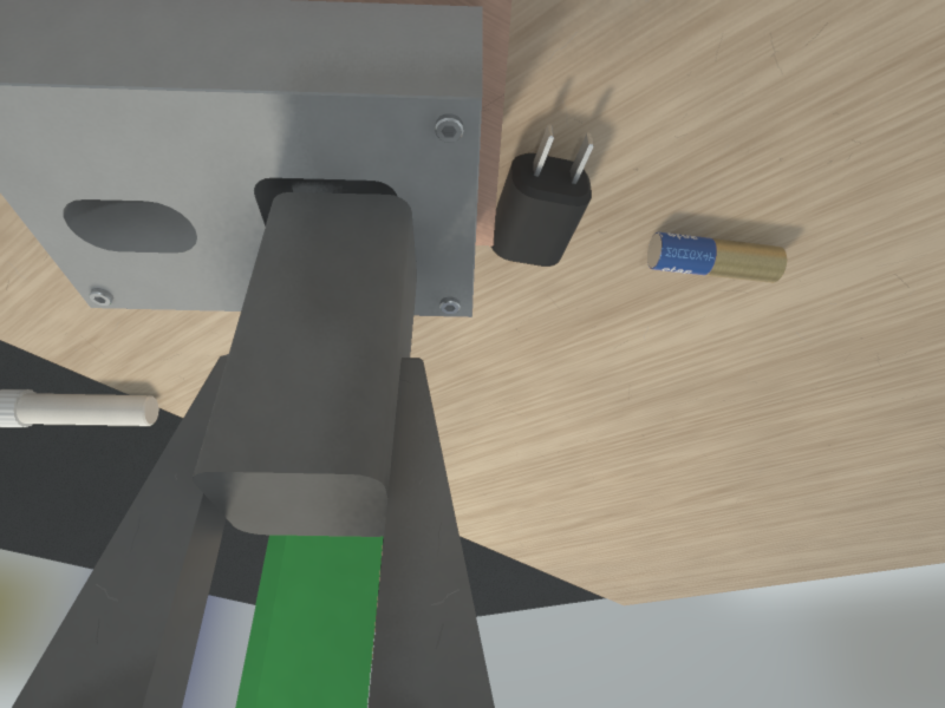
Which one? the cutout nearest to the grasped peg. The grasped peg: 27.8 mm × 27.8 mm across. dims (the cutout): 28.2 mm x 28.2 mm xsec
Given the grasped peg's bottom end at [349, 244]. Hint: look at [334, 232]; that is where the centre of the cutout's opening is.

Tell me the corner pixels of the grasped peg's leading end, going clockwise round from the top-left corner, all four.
[267, 191], [410, 195], [418, 288], [298, 285]
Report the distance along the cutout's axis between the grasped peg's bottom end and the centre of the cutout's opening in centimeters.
0.02 cm
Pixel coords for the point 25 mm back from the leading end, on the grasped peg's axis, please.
[332, 339]
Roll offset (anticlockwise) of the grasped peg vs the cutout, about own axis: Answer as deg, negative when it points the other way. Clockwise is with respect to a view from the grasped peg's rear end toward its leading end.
0.4
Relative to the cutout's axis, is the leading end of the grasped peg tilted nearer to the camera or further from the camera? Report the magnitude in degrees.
0.0°
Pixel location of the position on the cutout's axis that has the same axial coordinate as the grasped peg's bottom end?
[334, 233]
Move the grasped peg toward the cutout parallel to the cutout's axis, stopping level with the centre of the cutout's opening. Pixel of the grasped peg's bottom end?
[349, 243]
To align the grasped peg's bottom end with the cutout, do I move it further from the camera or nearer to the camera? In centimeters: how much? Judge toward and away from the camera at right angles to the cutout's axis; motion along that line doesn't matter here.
0.22 cm nearer
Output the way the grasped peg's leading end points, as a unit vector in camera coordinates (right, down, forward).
[0.01, -0.83, 0.56]
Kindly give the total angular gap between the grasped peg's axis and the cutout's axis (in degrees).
0.2
